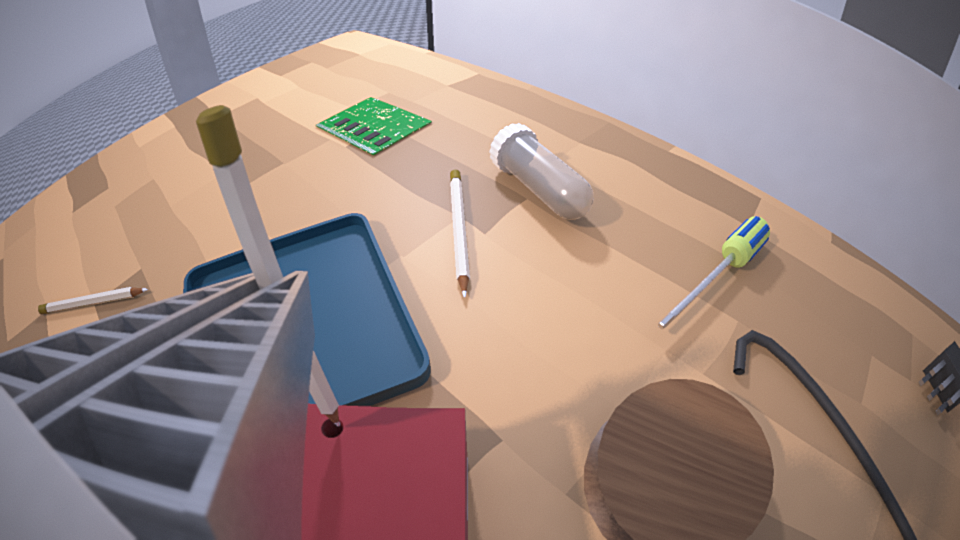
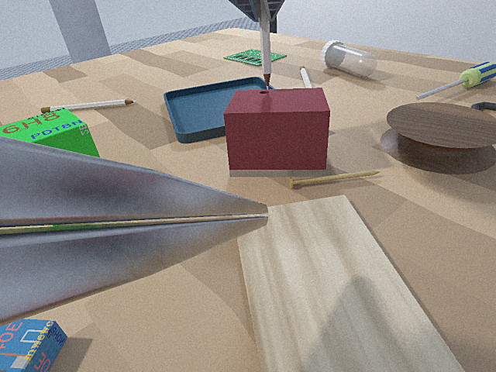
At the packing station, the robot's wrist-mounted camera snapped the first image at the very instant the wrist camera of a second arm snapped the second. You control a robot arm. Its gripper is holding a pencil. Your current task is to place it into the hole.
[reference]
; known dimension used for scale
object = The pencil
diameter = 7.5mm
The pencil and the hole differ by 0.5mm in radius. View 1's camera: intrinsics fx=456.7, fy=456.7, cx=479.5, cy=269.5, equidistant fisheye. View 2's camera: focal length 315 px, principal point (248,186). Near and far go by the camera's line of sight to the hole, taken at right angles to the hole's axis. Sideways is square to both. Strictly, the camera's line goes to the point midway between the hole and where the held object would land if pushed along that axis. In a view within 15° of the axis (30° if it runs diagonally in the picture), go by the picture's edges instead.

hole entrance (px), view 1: (332,427)
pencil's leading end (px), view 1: (338,425)
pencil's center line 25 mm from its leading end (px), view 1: (317,384)
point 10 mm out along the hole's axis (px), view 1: (324,414)
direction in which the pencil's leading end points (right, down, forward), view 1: [0.02, 0.75, 0.66]
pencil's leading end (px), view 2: (267,89)
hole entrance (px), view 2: (264,92)
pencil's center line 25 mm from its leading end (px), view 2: (266,57)
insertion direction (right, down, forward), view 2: [0.06, 0.86, 0.51]
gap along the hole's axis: 2.1 mm
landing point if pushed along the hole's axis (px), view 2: (267,92)
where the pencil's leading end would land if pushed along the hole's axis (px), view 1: (339,427)
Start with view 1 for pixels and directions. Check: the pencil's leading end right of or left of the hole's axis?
right
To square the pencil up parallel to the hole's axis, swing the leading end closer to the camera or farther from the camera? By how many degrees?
2 degrees farther
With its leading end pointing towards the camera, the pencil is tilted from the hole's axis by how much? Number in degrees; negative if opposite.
+2
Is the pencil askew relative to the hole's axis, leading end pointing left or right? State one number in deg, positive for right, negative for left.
0
